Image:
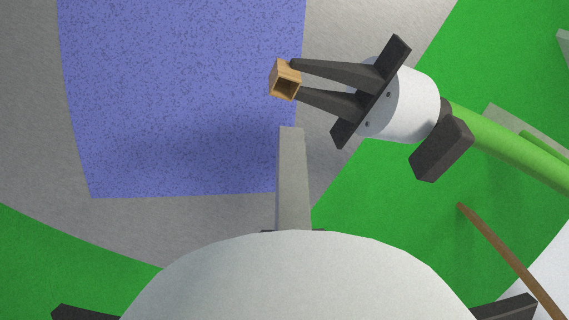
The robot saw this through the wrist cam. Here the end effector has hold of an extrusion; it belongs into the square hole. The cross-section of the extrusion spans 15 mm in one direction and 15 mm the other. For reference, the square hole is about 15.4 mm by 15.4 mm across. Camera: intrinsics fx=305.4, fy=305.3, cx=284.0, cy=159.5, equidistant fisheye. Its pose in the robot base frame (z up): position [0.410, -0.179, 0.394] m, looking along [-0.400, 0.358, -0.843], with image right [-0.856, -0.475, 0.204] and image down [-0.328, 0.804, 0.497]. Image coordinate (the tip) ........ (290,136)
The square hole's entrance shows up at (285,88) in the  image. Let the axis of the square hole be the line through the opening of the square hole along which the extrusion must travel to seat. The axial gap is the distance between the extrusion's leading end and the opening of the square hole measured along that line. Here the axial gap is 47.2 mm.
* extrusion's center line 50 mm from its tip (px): (291,205)
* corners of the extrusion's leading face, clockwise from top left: (278,125), (304,127), (300,147), (276,145)
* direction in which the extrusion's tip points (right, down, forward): [0.00, -0.70, 0.71]
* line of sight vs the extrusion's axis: 40.4°
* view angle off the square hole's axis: 33.4°
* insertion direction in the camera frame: [-0.04, -0.73, 0.69]
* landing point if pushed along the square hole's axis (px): (286,91)
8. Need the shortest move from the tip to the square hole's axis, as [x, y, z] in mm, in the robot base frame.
[2.1, -1.7, 0.6]
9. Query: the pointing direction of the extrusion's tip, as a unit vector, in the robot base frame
[-0.05, -0.31, -0.95]
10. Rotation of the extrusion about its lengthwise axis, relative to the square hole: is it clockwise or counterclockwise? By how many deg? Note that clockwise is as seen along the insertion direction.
counterclockwise, 16.0°
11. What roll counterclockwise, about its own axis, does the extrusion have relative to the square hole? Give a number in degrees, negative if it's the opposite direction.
16.0
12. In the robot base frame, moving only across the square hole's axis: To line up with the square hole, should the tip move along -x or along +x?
+x
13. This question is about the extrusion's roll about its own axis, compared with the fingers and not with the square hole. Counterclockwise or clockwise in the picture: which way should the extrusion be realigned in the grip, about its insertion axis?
counterclockwise
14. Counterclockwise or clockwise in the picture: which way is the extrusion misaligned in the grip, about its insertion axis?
clockwise
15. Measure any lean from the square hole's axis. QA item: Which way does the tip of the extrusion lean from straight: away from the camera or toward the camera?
The tip leans 2.1° away from the camera.
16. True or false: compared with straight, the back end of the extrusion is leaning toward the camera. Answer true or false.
true
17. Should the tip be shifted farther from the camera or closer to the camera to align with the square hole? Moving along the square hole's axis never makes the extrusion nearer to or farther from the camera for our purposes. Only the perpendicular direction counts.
closer
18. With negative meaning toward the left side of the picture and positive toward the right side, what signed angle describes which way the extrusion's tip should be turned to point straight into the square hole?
-2.0°
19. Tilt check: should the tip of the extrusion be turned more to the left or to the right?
left
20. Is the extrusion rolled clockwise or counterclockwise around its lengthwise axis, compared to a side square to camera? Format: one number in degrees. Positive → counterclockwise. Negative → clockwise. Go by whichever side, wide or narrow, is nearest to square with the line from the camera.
-8.2
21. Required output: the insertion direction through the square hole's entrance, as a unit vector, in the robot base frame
[0.00, -0.32, -0.95]
